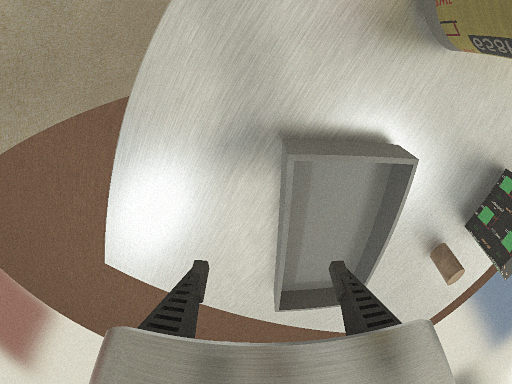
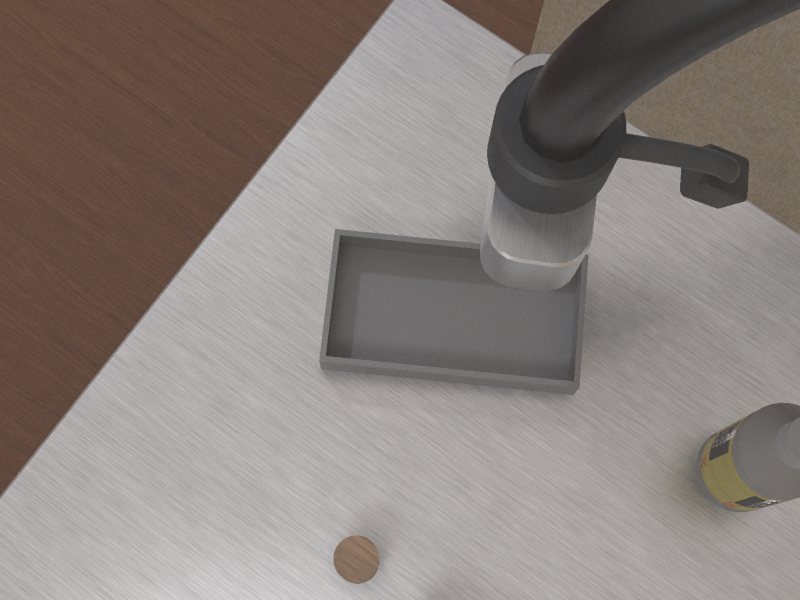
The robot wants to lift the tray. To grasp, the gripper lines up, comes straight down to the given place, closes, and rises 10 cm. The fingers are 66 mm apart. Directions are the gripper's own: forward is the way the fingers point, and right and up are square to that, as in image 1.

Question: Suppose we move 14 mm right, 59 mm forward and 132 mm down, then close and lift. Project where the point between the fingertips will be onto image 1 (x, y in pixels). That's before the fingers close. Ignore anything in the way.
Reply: (272, 298)

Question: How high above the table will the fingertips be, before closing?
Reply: 8 mm

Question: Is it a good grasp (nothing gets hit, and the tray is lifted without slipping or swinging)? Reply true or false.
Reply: false
